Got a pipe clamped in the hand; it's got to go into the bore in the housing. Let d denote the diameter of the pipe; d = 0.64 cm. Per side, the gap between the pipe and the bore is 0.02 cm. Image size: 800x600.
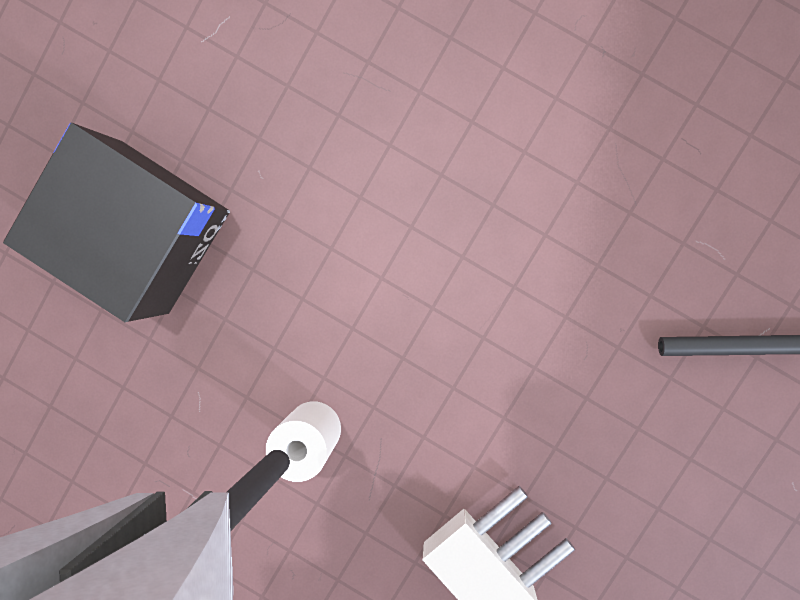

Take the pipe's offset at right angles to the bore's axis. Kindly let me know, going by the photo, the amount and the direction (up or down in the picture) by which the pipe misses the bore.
Up, 8.6 mm
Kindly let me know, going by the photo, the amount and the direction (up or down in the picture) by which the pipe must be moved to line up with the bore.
Down, 8.6 mm
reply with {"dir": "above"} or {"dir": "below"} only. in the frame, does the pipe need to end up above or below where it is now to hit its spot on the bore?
{"dir": "below"}
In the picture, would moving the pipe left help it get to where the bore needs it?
Yes
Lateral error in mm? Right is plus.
3.9 mm
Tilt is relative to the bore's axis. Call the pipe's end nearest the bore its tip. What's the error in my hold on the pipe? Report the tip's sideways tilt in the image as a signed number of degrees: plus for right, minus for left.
3°
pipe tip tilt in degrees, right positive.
3
